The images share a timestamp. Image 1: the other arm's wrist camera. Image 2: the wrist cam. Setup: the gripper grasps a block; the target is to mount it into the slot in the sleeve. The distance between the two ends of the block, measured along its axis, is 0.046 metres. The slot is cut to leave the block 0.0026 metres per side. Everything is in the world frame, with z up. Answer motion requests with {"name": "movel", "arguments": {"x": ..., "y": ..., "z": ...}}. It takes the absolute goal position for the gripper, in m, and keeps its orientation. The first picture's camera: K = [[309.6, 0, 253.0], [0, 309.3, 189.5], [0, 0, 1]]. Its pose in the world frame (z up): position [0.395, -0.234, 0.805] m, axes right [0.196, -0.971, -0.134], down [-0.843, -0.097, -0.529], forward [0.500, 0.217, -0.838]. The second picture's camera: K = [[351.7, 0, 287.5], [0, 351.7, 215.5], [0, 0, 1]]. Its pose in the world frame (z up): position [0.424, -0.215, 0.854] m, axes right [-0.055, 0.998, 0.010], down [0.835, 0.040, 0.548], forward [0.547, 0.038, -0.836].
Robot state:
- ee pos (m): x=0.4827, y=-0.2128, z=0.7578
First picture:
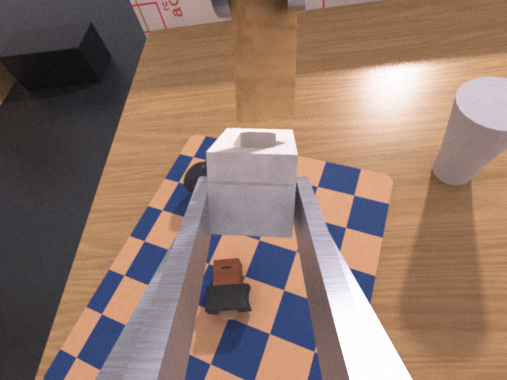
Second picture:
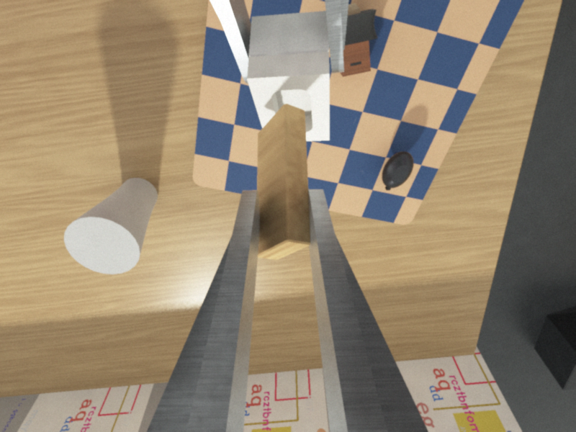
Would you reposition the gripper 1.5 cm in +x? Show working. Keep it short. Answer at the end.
Now at x=0.4827, y=-0.2128, z=0.7578
Move by x=0.0150, y=0.0000, z=0.0000
x: 0.4827 + 0.0150 = 0.4977
y: -0.2128 + 0.0000 = -0.2128
z: 0.7578 + 0.0000 = 0.7578
Answer: {"name": "movel", "arguments": {"x": 0.4977, "y": -0.2128, "z": 0.7578}}
